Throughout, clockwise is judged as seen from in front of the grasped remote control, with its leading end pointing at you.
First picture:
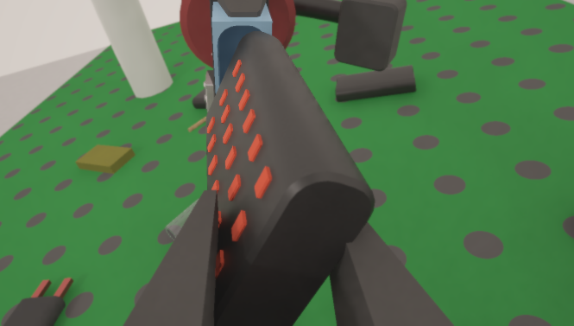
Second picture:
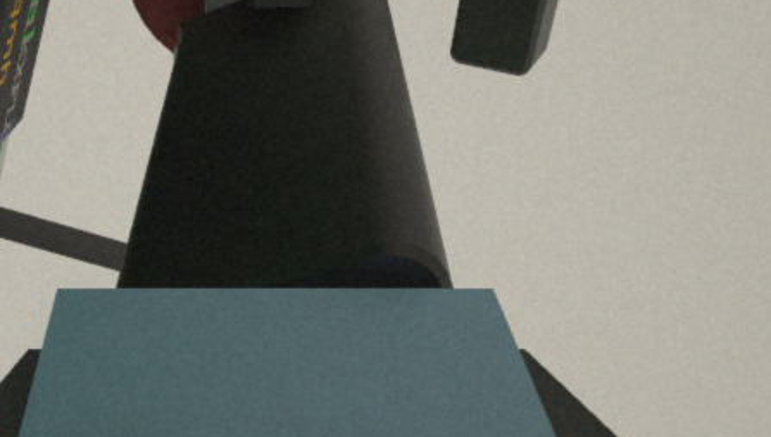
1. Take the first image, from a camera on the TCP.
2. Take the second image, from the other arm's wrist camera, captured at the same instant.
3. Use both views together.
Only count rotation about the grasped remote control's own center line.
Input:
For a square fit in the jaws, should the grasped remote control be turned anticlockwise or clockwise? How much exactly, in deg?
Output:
clockwise, 24 degrees
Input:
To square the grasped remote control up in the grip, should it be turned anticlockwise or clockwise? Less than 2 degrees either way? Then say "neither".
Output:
clockwise
